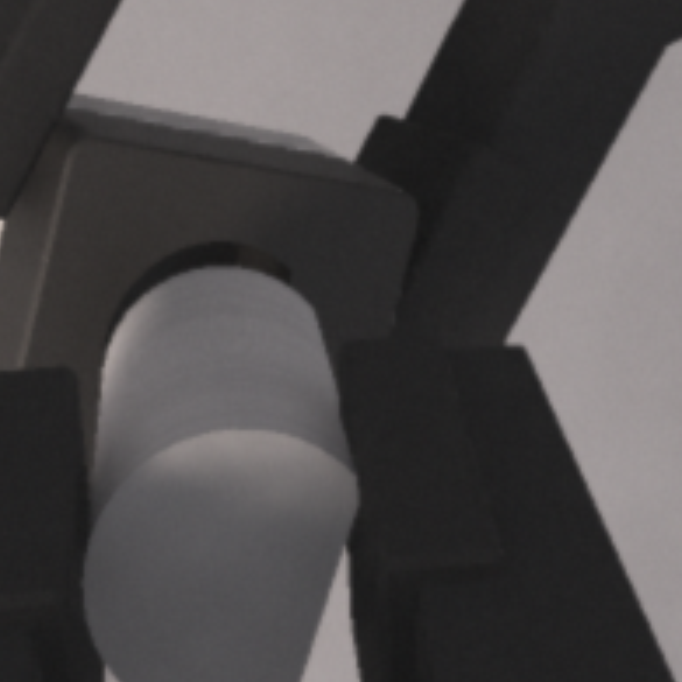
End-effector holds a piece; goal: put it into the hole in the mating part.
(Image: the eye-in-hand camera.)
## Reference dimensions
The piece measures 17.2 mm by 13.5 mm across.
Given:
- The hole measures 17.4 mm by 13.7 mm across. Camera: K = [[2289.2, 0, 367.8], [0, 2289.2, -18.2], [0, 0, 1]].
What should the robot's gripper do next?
Swing the piece's rear end 17 deg right and 4 deg down in the image, pivoting on its tip. Twist it 4 deg counterclockwise, as seen from its rear end. Shift the piece 2.7 mm right and 1.0 mm down in the image. Then push it straight in.
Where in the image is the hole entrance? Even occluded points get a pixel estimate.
[211, 351]
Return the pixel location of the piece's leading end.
[221, 382]
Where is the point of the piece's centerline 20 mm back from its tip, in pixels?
[228, 463]
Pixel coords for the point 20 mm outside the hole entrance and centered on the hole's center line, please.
[303, 433]
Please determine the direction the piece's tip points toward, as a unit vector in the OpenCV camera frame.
[-0.09, -0.09, 0.99]
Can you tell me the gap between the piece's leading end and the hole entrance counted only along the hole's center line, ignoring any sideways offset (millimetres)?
10.2
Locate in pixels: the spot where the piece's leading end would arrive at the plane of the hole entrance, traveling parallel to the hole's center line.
[178, 343]
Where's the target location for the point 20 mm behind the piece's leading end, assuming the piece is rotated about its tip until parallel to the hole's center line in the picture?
[320, 474]
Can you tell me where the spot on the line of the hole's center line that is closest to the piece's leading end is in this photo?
[256, 390]
